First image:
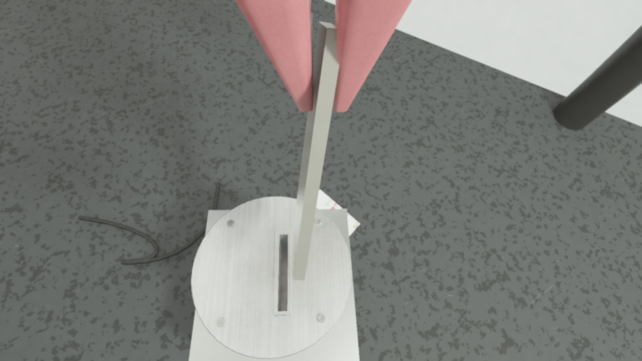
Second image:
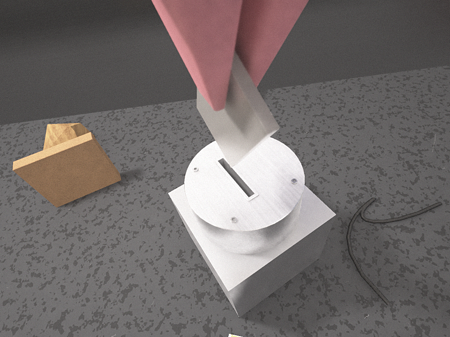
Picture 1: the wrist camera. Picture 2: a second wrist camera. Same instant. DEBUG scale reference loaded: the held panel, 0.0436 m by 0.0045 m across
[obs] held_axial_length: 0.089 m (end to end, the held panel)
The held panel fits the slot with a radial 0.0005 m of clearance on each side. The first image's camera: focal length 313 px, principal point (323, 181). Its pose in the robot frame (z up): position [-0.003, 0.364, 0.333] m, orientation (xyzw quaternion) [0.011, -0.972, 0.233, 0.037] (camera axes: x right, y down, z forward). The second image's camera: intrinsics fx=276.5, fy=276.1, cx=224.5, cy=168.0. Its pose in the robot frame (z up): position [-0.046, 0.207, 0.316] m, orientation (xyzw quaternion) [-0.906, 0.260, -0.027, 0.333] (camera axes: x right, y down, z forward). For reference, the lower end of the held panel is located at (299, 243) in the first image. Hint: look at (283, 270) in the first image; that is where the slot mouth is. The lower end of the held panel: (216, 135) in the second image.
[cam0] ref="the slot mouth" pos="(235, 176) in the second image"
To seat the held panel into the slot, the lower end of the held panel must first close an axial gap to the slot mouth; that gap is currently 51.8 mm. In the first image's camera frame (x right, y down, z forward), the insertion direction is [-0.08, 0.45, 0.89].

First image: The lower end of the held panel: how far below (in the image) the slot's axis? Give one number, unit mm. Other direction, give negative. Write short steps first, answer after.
Bottom at (299, 243), slot at (283, 270)
Gap along the axis ≈ 51.8 mm
Pushed straight in, it lands at (298, 267)
Its miss has a component of 3.4 px toward the top of the picture
Scale that way ≈ 1.71 px/mm
Offset = 3.4 / 1.71 = 2.0 mm
So: -2.0
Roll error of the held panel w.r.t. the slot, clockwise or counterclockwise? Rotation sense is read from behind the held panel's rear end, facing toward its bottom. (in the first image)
Clockwise
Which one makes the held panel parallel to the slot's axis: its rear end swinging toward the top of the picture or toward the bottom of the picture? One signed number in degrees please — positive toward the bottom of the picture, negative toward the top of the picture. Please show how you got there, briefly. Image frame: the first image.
Bottom at (299, 243)
50 mm back along its center line: (313, 139)
If it were straight, that would be at (300, 198)
The difference has a component of 71.6 px toward the top of the picture
At about 2.55 px/mm, that's 71.6 / 2.55 = 28.1 mm
Its rear end leans asin(28.1 / 50) = 34° that way, so its bottom points toward the bottom of the picture
So: +34
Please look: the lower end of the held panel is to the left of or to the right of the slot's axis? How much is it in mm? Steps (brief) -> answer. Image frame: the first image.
Bottom at (299, 243), slot at (283, 270)
Gap along the axis ≈ 51.8 mm
Pushed straight in, it lands at (298, 267)
Its miss has a component of 15.0 px right
Scale that way ≈ 1.69 px/mm
Offset = 15.0 / 1.69 = 8.9 mm
So: Right, 8.9 mm
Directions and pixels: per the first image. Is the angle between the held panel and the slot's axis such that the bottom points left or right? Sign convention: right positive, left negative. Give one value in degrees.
-5
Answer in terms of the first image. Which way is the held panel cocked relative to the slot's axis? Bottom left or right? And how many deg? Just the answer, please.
Left, 5 deg
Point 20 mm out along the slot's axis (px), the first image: (281, 263)
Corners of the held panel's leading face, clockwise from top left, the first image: (294, 215), (303, 215), (304, 280), (292, 280)
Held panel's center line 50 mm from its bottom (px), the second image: (225, 110)
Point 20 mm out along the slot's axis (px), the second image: (232, 160)
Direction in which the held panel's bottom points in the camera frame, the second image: [-0.11, 0.11, 0.99]
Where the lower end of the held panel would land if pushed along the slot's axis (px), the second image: (226, 183)
